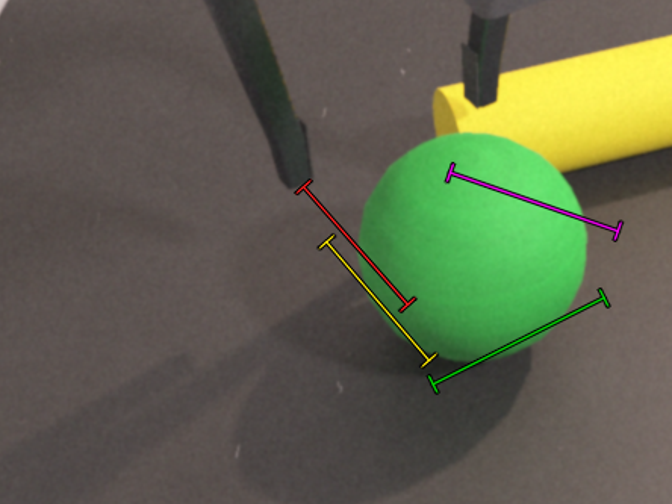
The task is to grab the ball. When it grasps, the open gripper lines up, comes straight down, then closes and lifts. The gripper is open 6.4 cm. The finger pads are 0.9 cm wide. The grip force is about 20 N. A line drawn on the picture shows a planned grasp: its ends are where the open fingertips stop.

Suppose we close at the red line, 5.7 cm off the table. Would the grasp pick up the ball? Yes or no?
No
